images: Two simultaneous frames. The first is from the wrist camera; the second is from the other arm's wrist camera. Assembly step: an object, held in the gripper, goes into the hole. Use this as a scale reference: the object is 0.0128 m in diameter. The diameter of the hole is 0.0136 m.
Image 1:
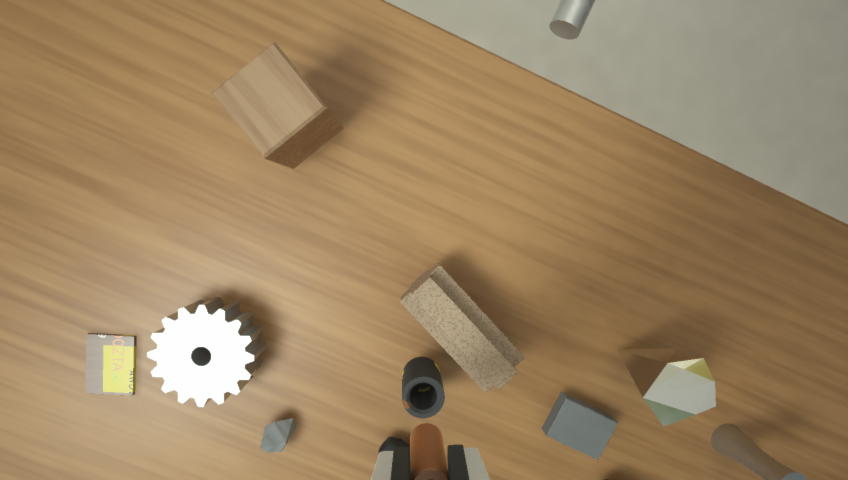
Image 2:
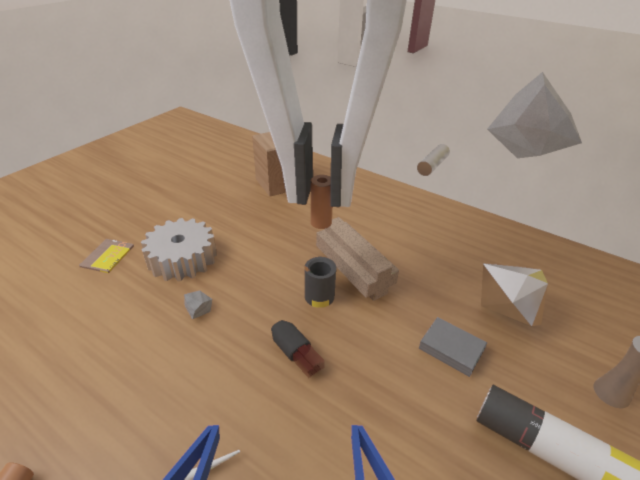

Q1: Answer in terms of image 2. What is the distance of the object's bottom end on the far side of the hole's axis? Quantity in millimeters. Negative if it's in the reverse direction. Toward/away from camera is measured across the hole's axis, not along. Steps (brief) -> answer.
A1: Image 2: tip at (321, 222), hole at (320, 267)
Image 1: tip at (426, 438), hole at (423, 397)
Let g be the gap along the axis, d the offset away from image 2's camera, and s the offset to the right in image 2
s ≈ -0.4 mm
In image 2 it looks 26.4 mm out along the axis: 0.73 g + 0.68 d = 26.4
In image 1 it looks 15.2 mm out along the axis: 0.42 g - 0.9 d - 0.06 s = 15.2
Solving: g = 36.2 mm, d = 0.0 mm
Answer: 0.0
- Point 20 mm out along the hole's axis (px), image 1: (425, 418)
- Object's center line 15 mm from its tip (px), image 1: (428, 461)
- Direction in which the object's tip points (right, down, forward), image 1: [-0.04, -0.07, 1.00]
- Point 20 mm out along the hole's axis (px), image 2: (321, 243)
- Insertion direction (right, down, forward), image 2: [-0.02, 0.78, 0.63]
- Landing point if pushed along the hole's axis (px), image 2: (319, 267)
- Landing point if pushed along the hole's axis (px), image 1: (422, 397)
